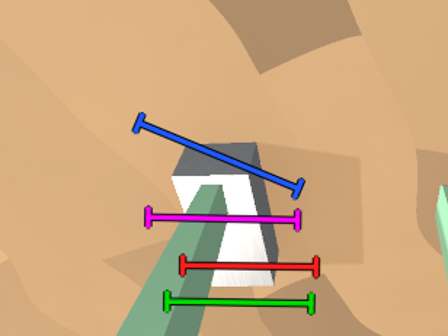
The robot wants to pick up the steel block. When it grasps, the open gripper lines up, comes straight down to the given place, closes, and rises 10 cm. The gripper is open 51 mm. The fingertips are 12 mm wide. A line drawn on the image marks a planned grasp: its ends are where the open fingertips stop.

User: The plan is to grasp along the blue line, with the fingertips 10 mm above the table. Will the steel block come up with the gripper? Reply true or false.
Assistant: false
